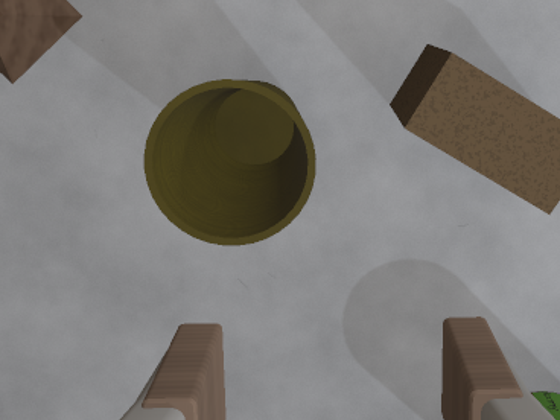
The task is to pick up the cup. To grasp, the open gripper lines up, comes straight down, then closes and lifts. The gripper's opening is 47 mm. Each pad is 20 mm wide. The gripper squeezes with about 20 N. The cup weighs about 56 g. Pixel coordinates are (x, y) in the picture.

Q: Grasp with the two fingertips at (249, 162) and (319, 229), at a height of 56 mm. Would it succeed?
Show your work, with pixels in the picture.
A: Way in: clear.
The fingers overlap it by 28 mm from their tips.
Width at the pads: 8 mm
Once gripped, the pads press on it about 15° from head-on.
Weight: about 56 g
Center of mass: (245, 141), 32 mm horizontally from the middle of where it's gripped
The pads can hold that.
Answer: Yes
